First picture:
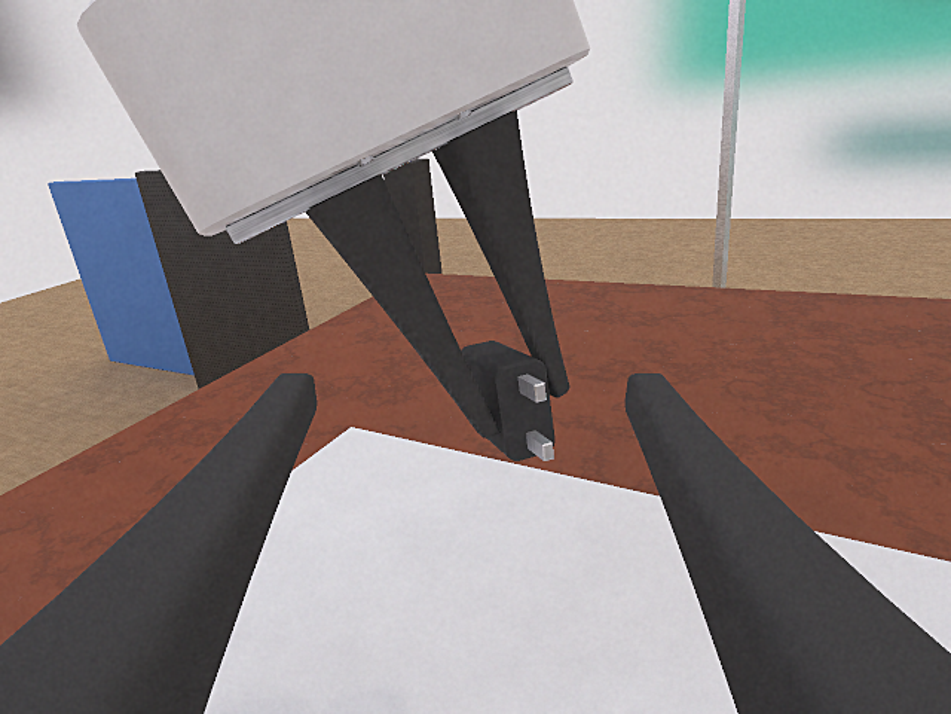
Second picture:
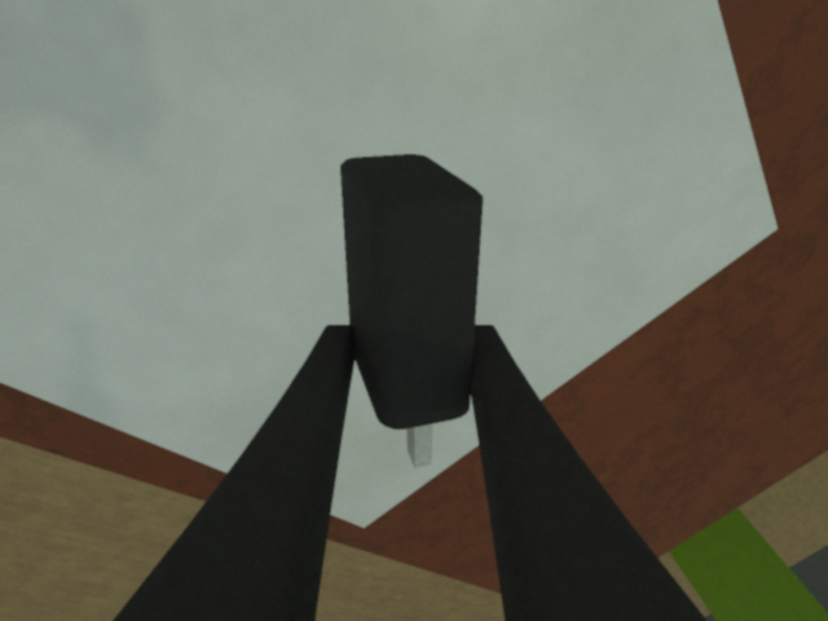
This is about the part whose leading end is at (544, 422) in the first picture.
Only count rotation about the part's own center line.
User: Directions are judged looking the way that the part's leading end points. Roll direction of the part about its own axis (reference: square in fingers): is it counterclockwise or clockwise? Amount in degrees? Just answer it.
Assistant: counterclockwise, 17°
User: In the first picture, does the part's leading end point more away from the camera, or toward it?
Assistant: toward
